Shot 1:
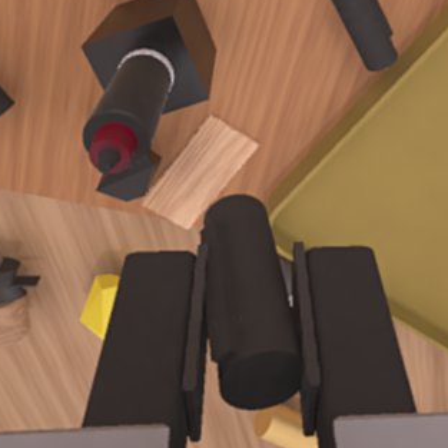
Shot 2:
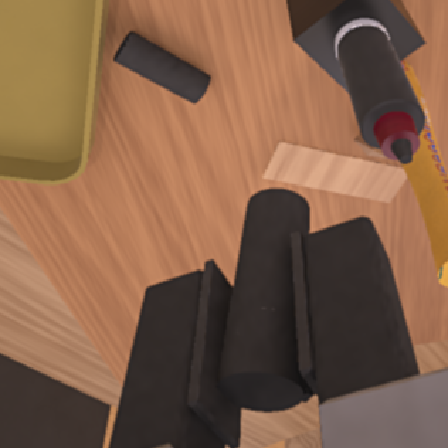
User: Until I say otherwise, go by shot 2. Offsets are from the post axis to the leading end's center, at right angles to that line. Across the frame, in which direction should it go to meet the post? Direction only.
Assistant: right

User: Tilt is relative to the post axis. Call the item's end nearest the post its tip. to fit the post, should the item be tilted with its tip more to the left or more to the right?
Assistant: left
